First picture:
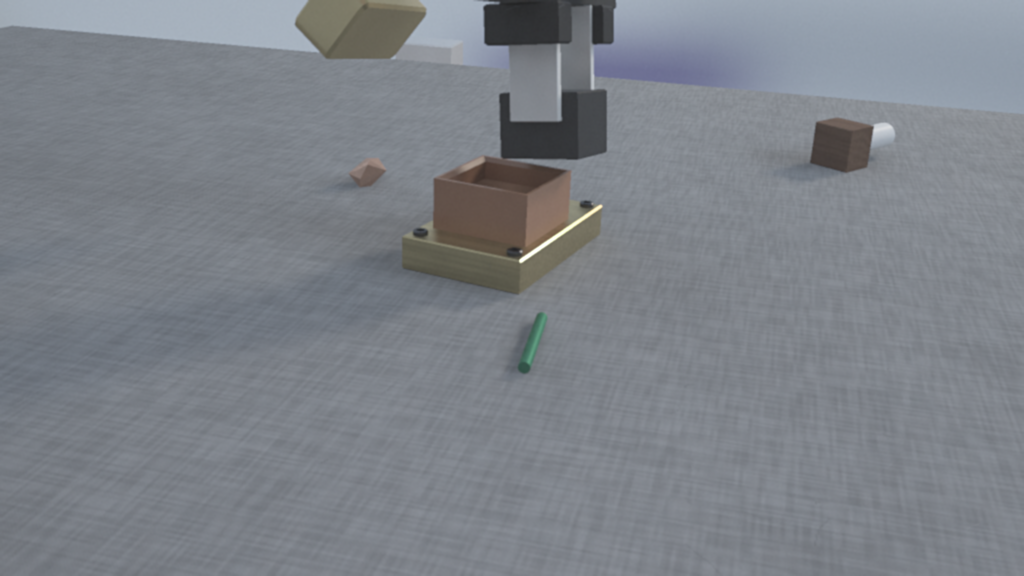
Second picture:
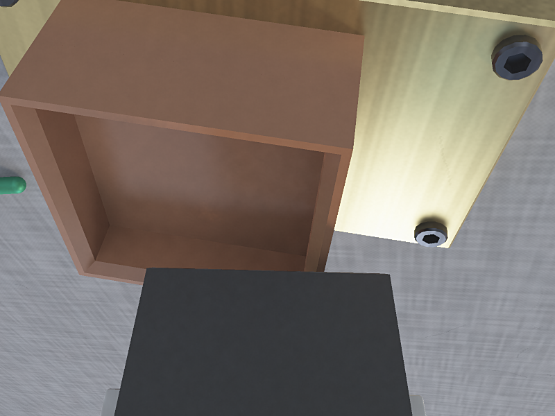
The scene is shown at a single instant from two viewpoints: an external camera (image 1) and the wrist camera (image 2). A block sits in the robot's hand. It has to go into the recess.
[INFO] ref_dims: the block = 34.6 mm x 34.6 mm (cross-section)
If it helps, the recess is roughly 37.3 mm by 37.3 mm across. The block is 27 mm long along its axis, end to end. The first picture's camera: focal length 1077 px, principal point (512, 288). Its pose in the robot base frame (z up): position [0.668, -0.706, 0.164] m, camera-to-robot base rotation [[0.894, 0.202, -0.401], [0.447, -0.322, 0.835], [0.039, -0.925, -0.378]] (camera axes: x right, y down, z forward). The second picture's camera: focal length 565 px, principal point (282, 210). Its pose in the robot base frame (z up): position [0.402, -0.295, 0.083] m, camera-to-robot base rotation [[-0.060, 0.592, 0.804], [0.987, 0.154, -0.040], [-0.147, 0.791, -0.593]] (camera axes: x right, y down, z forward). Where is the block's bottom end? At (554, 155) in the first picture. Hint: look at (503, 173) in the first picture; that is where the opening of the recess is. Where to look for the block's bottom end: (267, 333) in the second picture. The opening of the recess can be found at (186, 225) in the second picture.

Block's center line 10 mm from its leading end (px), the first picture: (554, 132)
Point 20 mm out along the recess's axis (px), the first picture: (505, 127)
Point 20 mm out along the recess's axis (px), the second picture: (148, 350)
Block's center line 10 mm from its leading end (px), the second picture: (265, 389)
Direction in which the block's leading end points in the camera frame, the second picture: [0.01, -0.72, 0.70]
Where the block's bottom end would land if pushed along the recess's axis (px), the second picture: (274, 293)
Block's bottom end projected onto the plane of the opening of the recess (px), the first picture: (554, 172)

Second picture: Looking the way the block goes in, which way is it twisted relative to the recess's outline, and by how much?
Counterclockwise, 2°

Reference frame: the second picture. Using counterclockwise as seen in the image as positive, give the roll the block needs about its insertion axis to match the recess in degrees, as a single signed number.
-2

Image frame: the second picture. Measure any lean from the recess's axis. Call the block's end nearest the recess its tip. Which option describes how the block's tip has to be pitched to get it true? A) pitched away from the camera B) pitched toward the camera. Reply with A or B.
B

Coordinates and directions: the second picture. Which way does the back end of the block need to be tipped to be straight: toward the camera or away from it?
The back end needs to be tipped away from the camera.

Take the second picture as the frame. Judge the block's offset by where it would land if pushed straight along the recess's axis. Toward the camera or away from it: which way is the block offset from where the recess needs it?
Away

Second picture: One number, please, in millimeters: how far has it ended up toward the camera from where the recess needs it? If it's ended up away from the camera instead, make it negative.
-14.9 mm

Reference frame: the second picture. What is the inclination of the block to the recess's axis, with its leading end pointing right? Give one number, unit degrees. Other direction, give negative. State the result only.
-7
